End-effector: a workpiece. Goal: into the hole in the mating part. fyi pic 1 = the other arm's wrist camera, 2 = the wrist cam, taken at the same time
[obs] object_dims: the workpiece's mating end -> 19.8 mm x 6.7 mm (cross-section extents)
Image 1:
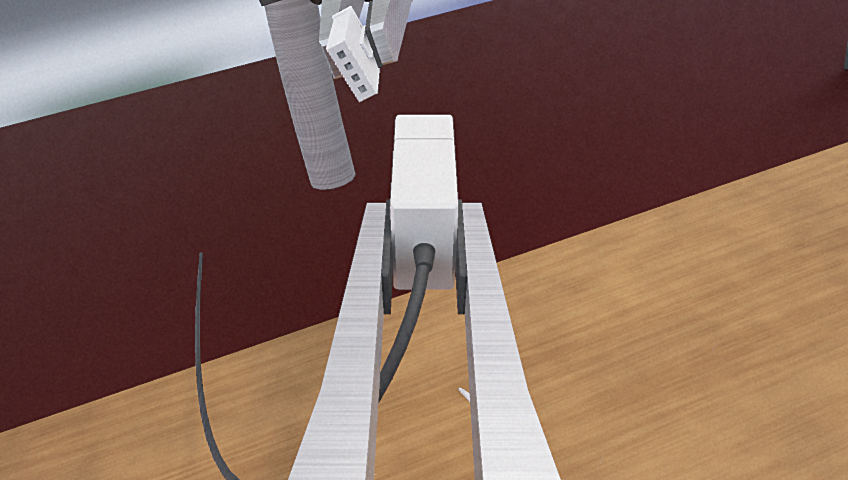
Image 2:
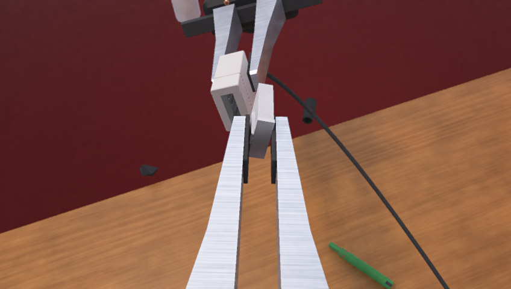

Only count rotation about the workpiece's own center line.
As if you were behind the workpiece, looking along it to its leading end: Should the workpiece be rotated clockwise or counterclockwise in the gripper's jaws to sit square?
Counterclockwise
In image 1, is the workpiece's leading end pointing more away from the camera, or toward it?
Toward
